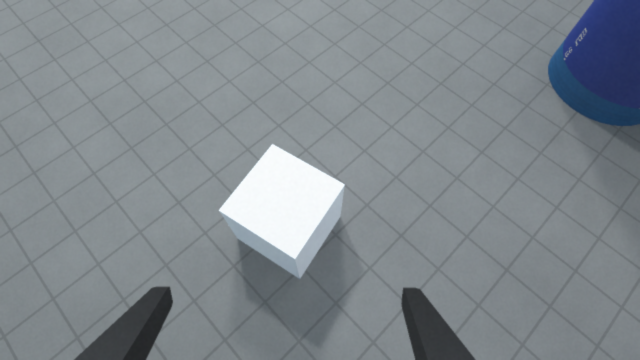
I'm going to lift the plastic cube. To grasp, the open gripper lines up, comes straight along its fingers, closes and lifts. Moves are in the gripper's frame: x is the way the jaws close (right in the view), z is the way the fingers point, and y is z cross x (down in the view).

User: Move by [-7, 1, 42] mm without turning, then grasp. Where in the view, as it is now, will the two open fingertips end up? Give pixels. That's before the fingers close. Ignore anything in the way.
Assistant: [192, 226] and [362, 226]

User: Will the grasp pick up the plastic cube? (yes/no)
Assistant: no

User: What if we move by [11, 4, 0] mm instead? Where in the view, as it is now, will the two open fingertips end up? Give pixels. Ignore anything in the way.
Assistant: [210, 305] and [438, 306]

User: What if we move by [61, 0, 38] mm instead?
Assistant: [365, 228] and [539, 229]

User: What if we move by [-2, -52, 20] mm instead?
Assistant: [161, 103] and [397, 104]

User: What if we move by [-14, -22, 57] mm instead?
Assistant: [180, 157] and [345, 158]

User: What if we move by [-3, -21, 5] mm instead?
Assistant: [156, 223] and [394, 224]

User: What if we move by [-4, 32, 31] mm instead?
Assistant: [202, 305] and [369, 306]

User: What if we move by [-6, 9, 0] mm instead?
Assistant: [156, 318] and [379, 319]

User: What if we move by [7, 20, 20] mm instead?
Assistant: [220, 301] and [406, 302]
